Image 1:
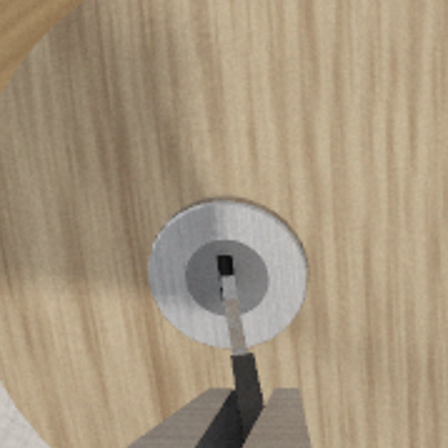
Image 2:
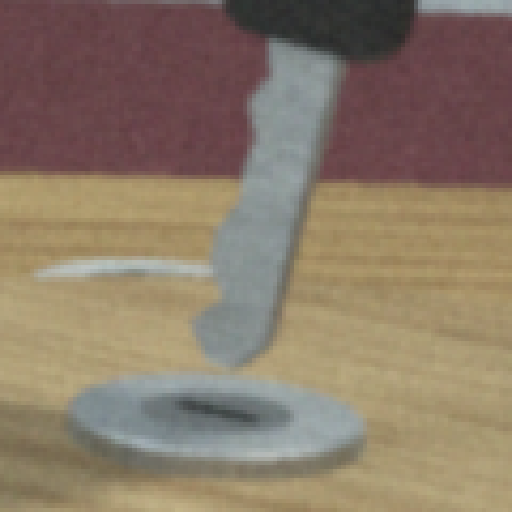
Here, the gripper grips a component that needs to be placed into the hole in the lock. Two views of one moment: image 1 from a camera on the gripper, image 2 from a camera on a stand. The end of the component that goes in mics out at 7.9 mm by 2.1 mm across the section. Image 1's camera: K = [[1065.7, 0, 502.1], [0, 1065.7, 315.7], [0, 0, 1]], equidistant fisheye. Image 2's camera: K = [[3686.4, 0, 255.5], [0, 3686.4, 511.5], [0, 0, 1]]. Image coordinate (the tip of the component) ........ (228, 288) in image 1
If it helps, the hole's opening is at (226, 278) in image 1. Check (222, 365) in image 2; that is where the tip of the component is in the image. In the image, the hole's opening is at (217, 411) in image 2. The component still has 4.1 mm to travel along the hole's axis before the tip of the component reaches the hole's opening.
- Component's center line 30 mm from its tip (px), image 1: (248, 400)
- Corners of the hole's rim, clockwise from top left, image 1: (216, 255), (231, 254), (237, 300), (222, 301)
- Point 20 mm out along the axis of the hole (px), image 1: (211, 338)
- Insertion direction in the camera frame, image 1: [-0.11, -0.47, 0.88]
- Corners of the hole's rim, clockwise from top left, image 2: (170, 405), (185, 400), (264, 417), (249, 423)
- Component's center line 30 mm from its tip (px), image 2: (306, 38)
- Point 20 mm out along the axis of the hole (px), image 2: (232, 192)
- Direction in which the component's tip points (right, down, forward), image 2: [-0.25, 0.95, 0.17]
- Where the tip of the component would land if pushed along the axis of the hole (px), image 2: (219, 409)
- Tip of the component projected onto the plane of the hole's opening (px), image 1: (231, 277)
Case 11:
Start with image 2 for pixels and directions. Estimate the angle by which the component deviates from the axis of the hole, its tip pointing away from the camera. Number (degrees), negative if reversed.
-7
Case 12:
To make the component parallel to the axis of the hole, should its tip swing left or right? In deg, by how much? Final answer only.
Right, 10°
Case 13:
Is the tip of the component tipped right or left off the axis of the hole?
Left
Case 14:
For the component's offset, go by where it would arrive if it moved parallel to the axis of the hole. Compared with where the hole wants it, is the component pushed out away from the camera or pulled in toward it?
Pushed out
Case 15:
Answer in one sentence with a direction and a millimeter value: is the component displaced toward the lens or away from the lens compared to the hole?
It is displaced 0.8 mm away from the lens.
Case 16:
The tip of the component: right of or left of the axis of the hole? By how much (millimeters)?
Right, 0.2 mm
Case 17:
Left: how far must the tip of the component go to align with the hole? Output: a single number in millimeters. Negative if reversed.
0.2
